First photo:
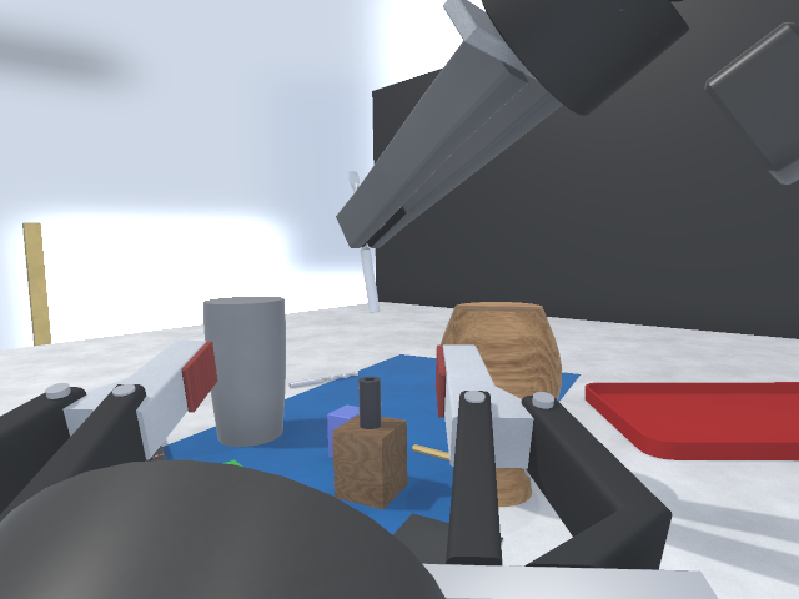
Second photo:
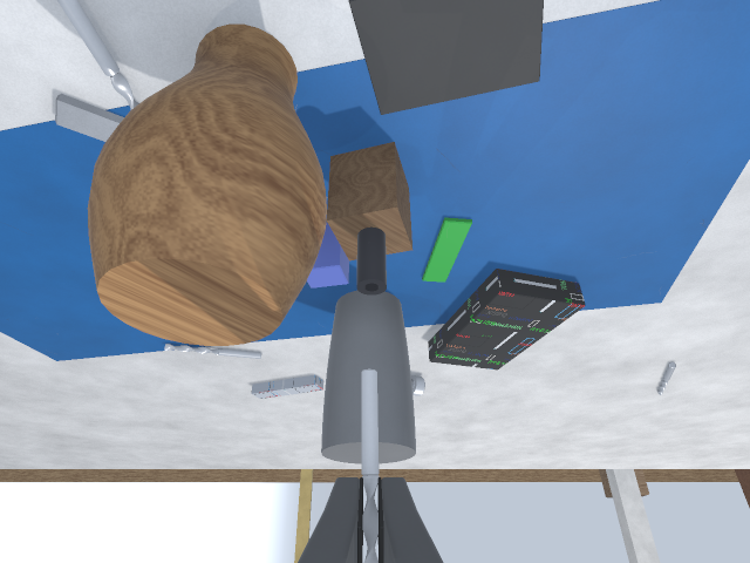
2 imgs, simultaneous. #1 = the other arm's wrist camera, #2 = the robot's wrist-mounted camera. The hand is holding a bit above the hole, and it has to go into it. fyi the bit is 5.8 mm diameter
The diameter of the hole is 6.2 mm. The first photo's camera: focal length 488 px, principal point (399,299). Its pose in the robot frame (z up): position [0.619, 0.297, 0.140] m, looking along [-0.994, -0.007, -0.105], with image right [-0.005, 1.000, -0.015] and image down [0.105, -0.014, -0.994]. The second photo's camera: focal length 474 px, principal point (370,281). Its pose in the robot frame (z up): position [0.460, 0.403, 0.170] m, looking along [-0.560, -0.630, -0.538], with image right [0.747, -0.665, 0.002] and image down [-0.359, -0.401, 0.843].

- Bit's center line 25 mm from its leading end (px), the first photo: (367,268)
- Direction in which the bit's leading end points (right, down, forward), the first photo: [0.15, 0.99, -0.01]
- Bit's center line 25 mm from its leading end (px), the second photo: (370,442)
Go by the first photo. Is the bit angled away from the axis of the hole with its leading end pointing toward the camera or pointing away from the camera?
Toward
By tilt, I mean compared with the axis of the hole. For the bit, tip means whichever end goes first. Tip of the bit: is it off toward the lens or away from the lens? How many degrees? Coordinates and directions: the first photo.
Toward the lens, 7°
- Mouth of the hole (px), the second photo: (371,287)
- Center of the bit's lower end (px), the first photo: (374,312)
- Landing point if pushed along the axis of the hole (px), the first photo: (376,380)
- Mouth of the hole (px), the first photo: (369,379)
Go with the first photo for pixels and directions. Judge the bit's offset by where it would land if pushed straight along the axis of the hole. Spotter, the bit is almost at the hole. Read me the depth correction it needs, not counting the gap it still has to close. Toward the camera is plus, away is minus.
-2 mm
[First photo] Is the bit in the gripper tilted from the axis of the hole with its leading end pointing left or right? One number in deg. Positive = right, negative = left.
8
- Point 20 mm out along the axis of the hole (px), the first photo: (368,344)
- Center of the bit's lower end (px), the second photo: (369,370)
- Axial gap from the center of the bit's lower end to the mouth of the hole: 3.8 cm
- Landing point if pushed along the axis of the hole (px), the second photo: (369,281)
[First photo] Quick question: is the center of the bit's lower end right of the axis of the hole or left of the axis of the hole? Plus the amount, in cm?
Right, 0.4 cm
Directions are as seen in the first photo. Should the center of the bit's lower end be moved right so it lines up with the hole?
No
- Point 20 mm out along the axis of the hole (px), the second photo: (371,330)
